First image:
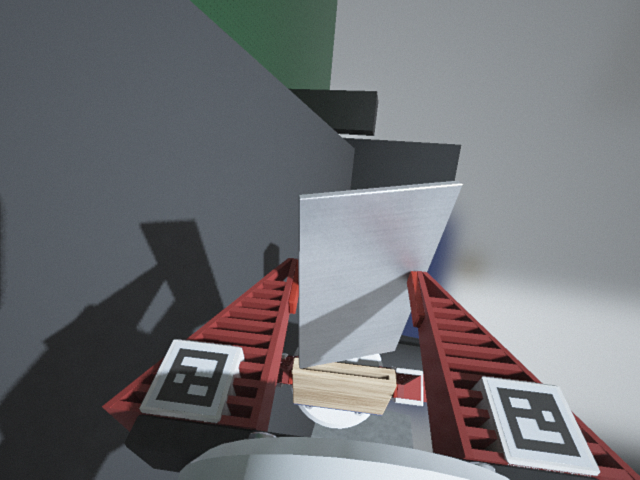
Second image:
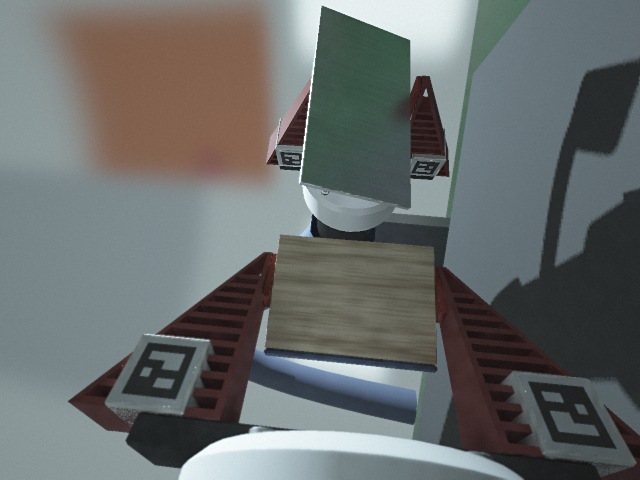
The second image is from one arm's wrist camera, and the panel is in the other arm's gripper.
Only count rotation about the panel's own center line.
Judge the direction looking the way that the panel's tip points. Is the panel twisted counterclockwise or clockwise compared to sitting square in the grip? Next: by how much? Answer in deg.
18° counterclockwise
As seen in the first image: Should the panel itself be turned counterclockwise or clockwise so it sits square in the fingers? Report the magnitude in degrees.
18° clockwise
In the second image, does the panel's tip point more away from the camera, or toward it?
Toward
